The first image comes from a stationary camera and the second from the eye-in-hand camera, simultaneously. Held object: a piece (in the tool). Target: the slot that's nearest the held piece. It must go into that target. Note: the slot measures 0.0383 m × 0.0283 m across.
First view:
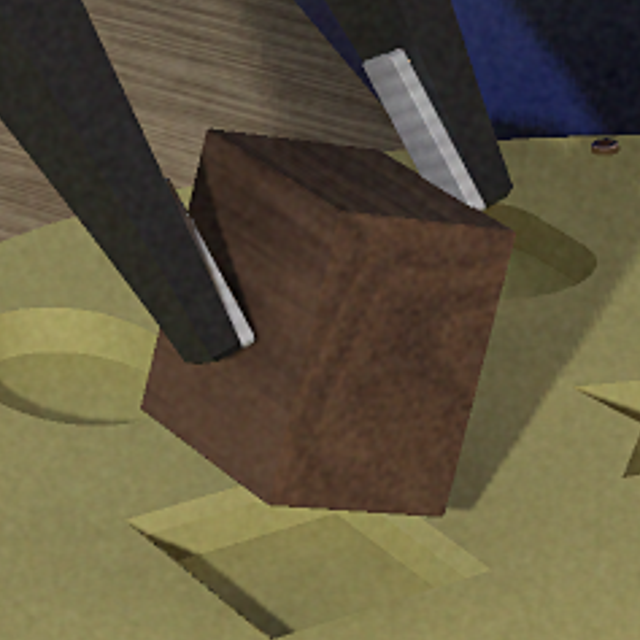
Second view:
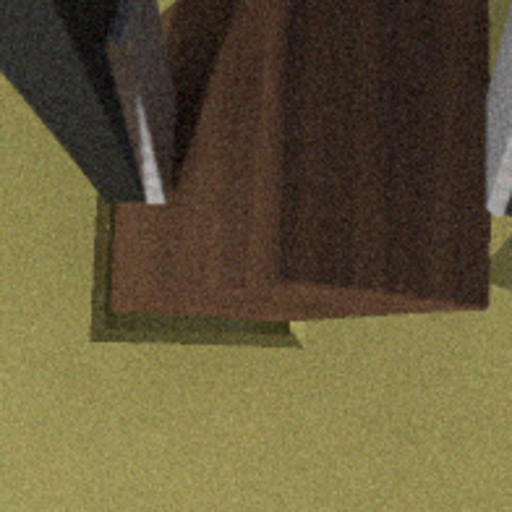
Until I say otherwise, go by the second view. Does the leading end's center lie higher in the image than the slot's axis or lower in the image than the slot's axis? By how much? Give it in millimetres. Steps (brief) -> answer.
Leading end at (208, 183), slot at (204, 204)
Gap along the axis ≈ 12.0 mm
Pushed straight in, it lands at (198, 201)
Its miss has a component of 3.2 px toward the top of the picture
Scale that way ≈ 6.45 px/mm
Offset = 3.2 / 6.45 = 0.5 mm
So: higher, 0.5 mm
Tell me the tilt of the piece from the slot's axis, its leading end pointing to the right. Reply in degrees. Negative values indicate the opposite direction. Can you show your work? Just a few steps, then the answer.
Leading end at (208, 183)
30 mm back along its center line: (342, 131)
If it were straight, that would be at (246, 118)
The difference has a component of 100.1 px to the right
At about 9.63 px/mm, that's 100.1 / 9.63 = 10.4 mm
Its upper end leans asin(10.4 / 30) = 20° that way, so its leading end points to the left
So: -20
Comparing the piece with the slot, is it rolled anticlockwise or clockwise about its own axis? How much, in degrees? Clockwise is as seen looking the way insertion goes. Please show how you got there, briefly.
Across its leading end, its midline runs from (202, 316) to (215, 61)
Matched to the slot, that would run from (202, 316) to (215, 61)
So it's rolled about 0°
So: 0°
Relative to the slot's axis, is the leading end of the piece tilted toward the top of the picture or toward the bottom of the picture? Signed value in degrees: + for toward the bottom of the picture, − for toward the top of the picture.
0
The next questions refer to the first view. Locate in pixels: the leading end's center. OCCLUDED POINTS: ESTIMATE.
(290, 463)
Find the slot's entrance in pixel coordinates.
(305, 544)
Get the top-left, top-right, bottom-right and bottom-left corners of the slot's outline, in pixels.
(144, 521), (331, 465), (471, 568), (277, 629)
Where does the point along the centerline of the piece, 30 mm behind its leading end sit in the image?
(343, 245)
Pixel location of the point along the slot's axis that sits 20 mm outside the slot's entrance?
(293, 407)
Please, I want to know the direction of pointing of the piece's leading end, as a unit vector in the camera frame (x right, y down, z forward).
[-0.25, 0.94, 0.22]
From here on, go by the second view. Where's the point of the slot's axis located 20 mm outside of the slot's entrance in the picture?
(224, 173)
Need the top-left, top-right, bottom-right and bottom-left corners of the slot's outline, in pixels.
(119, 80), (301, 94), (292, 334), (104, 328)
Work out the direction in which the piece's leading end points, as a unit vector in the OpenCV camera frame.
[-0.58, -0.10, 0.81]
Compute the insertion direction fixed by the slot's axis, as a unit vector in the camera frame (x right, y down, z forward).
[-0.26, -0.11, 0.96]
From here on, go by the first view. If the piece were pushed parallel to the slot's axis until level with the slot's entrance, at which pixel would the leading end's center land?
(297, 545)
